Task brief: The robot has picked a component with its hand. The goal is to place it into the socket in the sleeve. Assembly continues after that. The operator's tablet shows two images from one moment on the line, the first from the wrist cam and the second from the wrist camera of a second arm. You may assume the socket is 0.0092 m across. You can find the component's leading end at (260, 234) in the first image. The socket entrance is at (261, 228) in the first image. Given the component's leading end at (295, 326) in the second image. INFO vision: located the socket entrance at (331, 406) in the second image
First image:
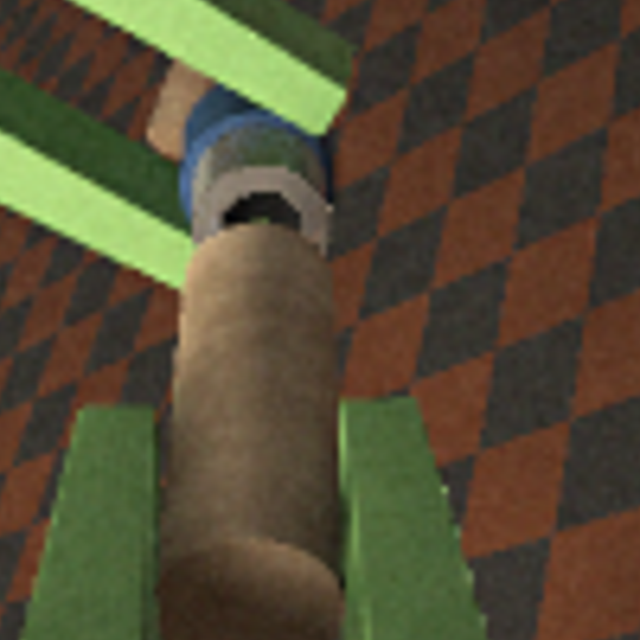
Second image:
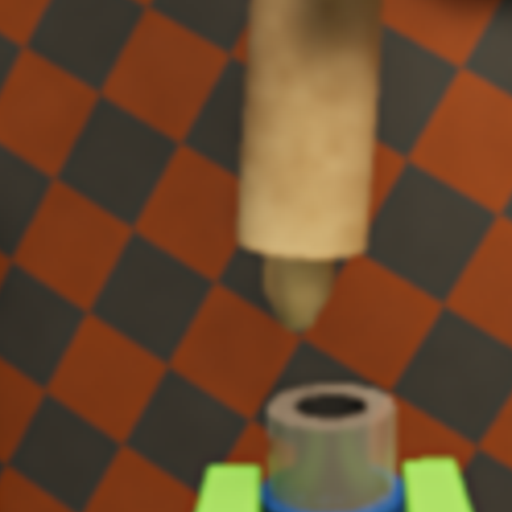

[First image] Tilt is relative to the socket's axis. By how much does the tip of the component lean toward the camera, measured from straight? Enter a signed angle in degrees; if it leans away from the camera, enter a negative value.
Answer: 4.6°
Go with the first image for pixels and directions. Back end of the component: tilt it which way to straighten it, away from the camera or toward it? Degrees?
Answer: Toward the camera, 4.6°
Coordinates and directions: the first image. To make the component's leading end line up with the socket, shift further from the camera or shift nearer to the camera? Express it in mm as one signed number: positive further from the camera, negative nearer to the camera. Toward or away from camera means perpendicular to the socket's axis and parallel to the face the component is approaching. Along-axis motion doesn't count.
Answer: 5
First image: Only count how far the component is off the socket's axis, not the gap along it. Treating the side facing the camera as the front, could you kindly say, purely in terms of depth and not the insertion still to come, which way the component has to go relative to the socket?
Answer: Toward the back
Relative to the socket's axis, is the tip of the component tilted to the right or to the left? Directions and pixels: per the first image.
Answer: Right
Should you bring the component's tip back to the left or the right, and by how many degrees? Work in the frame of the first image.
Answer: The left, 2.2°
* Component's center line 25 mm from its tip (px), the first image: (256, 372)
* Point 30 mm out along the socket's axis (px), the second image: (326, 166)
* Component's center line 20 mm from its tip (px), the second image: (306, 159)
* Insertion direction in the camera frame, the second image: [0.03, 0.98, 0.19]
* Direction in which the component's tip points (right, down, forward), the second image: [-0.06, 0.98, 0.18]
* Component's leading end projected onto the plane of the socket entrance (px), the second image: (297, 414)
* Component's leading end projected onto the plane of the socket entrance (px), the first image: (257, 189)
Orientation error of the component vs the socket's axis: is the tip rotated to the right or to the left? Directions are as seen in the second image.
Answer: Left
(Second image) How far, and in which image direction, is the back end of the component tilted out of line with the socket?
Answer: 5.1° to the right
